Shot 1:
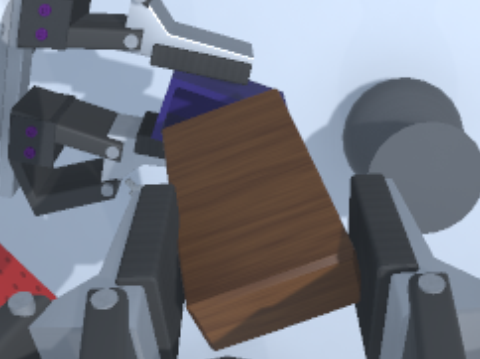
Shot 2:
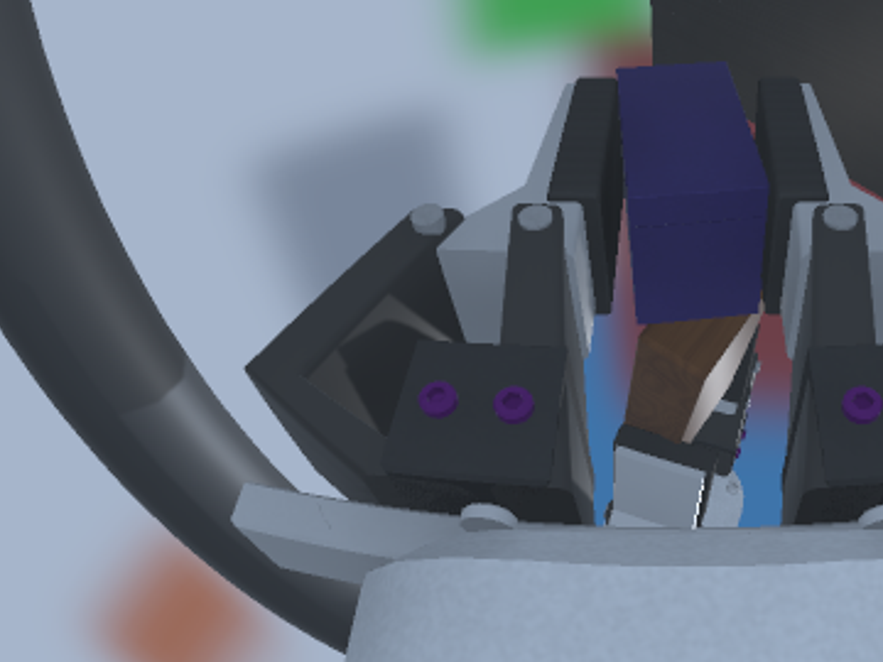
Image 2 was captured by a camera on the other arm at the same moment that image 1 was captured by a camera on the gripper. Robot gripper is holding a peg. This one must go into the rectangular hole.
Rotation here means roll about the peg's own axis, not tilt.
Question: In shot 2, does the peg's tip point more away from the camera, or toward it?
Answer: toward
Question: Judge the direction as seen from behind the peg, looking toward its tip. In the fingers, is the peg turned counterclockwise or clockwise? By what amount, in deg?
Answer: counterclockwise, 13 deg
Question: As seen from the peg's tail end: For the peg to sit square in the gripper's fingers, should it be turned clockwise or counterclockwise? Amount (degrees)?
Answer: clockwise, 13 deg
